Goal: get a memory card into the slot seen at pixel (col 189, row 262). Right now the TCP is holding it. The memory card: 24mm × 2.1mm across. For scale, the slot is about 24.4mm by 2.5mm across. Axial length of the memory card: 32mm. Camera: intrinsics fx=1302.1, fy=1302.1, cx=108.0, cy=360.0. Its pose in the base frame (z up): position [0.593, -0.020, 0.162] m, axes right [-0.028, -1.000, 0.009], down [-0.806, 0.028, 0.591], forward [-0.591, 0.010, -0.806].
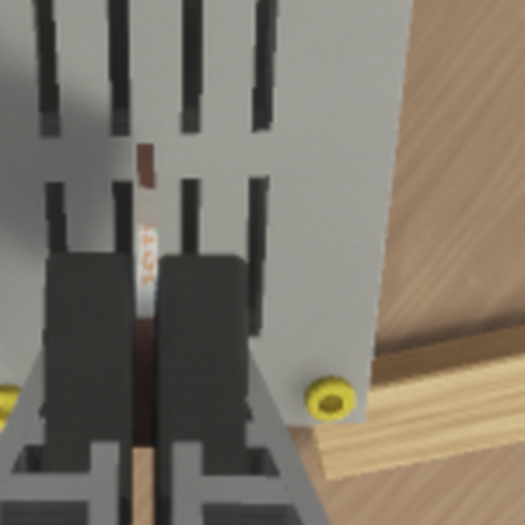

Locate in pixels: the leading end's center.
(142, 240)
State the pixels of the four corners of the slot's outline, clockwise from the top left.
(180, 178), (200, 177), (198, 339), (179, 340)
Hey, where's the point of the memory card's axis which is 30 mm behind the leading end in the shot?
(144, 334)
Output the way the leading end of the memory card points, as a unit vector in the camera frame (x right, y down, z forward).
[0.02, -0.40, 0.92]
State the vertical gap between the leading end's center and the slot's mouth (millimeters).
5 mm
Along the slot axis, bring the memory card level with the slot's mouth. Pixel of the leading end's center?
(141, 220)
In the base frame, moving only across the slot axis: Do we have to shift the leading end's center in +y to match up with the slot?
no
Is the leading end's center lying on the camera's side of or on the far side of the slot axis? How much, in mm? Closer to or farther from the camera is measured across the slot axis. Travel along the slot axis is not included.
camera's side, 7 mm
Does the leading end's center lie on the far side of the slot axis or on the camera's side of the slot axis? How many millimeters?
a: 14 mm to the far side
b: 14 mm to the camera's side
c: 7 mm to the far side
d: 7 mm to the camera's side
d
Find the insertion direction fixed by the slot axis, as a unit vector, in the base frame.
[0.00, 0.00, -1.00]
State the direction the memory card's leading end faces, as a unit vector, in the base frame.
[-0.22, -0.02, -0.98]
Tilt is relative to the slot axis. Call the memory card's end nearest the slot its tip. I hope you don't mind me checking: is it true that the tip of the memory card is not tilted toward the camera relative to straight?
Yes
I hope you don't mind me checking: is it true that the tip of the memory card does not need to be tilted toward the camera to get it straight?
No
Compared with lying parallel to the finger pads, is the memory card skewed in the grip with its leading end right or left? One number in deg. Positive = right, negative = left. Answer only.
0
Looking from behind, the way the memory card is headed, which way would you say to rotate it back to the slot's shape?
Counterclockwise.
